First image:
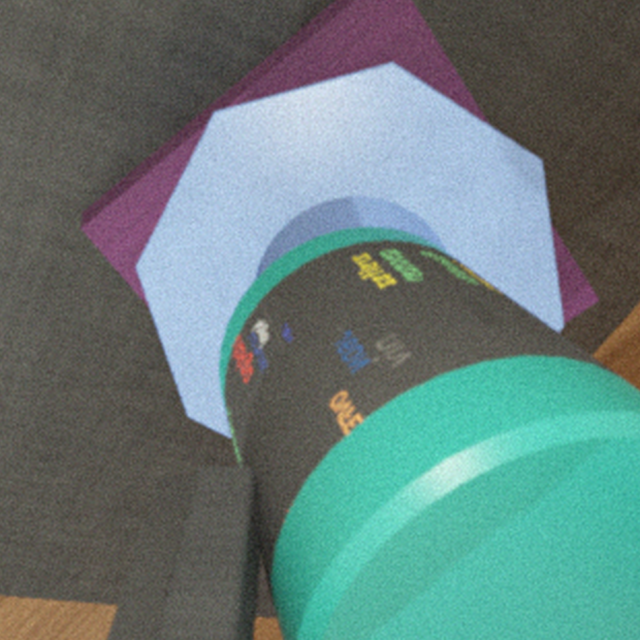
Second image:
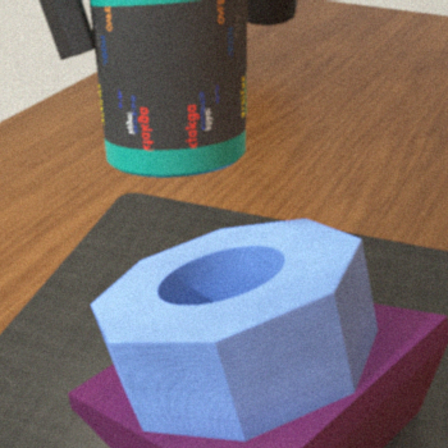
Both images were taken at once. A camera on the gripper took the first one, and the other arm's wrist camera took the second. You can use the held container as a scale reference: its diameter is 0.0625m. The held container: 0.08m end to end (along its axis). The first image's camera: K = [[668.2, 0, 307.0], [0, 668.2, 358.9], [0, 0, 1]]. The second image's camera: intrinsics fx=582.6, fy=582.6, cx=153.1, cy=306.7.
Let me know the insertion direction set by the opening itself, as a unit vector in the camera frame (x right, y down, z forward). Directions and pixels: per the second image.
[0.30, 0.87, 0.39]
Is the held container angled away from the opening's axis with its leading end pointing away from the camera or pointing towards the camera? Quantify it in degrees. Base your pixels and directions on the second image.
away, 7°
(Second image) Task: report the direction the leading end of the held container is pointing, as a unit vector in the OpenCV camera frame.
[0.07, 0.86, 0.51]
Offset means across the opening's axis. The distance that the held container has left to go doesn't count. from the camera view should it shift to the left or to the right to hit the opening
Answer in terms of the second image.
to the right
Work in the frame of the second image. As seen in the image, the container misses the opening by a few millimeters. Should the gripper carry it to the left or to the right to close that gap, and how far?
To the right, 4.4 mm
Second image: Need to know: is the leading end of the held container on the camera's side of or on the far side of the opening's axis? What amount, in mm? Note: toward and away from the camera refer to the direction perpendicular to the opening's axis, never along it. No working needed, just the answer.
far side, 1.9 mm
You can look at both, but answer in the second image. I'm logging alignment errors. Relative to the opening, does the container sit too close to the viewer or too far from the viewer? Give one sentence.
It sits too far from the viewer.
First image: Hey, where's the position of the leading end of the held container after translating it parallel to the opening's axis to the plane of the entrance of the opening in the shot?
(341, 294)
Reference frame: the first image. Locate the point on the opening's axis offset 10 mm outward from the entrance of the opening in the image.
(357, 308)
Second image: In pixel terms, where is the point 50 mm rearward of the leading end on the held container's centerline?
(169, 35)
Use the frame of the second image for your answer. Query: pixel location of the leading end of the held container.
(175, 156)
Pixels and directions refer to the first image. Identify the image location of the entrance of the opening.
(355, 300)
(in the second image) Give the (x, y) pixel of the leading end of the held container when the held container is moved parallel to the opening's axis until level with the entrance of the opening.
(210, 274)
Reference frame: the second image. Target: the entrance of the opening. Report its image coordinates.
(219, 273)
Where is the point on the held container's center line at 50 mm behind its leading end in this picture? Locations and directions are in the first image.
(443, 491)
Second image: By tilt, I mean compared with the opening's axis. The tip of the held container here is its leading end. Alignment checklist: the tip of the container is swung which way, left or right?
left
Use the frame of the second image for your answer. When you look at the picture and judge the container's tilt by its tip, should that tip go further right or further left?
The tip should go further right.
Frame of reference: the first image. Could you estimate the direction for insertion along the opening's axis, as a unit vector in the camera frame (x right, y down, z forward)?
[0.00, -0.34, 0.94]
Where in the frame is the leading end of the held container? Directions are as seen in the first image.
(354, 358)
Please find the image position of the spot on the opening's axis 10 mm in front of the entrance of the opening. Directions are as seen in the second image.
(214, 255)
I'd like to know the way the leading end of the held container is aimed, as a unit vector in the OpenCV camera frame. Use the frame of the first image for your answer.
[-0.23, -0.44, 0.87]
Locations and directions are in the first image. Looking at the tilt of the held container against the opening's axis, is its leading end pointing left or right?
left
